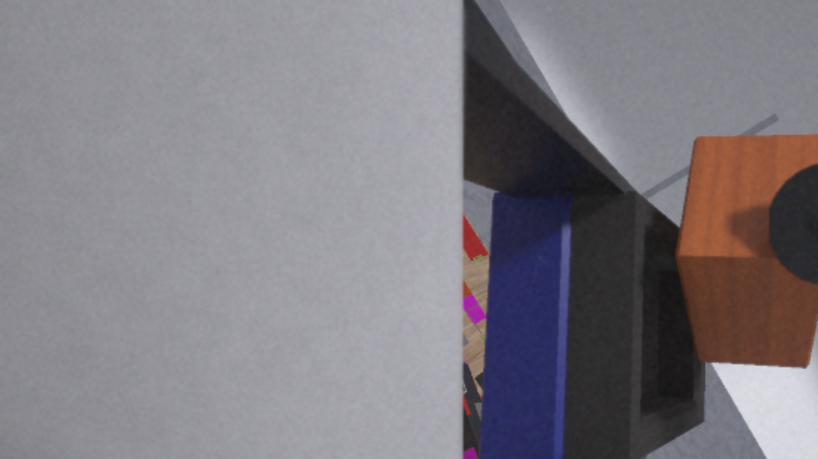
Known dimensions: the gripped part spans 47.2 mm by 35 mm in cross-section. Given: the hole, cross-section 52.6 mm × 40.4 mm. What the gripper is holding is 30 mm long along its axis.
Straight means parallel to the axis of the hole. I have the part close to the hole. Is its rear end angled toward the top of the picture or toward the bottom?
Bottom
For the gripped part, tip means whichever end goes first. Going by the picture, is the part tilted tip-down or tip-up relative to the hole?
tip-up
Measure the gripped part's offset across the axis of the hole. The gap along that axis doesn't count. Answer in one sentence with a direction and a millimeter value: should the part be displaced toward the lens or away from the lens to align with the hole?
It should be displaced 5 mm away from the lens.
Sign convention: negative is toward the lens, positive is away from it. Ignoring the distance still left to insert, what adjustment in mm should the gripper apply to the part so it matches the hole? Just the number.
5
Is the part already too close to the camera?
Yes
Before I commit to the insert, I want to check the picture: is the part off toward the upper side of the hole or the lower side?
It's off toward the upper side in the picture.
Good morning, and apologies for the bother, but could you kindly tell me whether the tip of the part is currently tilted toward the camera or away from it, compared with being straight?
Toward
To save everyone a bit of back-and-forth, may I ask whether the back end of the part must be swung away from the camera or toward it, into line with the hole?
Toward
